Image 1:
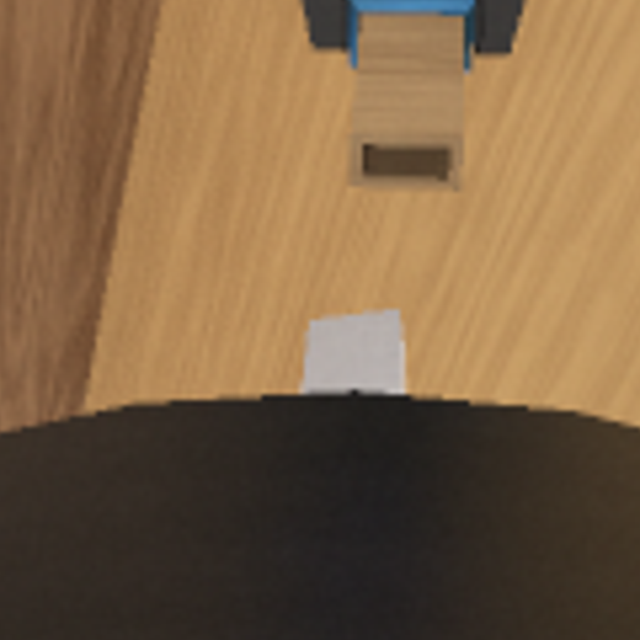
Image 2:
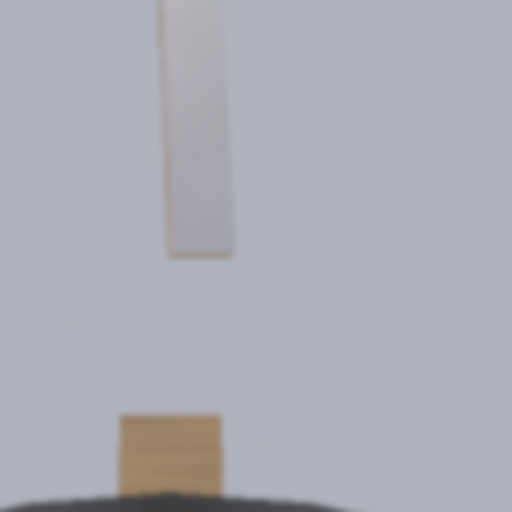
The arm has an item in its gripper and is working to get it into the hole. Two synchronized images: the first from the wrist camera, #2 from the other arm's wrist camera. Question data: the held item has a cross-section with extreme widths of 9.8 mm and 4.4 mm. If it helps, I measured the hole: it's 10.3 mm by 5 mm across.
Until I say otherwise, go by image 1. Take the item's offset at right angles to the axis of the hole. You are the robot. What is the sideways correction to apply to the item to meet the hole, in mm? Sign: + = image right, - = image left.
+4.6 mm

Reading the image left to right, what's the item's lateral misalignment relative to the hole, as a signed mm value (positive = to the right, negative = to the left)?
-4.6 mm

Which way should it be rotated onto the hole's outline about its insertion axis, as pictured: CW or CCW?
CW

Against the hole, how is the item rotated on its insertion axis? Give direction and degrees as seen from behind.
Anticlockwise 9°

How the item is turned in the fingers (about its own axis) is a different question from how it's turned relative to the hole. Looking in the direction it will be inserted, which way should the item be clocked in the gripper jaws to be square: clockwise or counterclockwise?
Clockwise

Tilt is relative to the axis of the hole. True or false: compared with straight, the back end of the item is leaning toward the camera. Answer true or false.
true

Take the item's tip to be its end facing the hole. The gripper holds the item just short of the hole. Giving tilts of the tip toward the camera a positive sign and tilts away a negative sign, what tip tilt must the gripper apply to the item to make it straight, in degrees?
+25°

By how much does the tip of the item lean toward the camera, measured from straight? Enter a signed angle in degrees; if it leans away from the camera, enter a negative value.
-25°
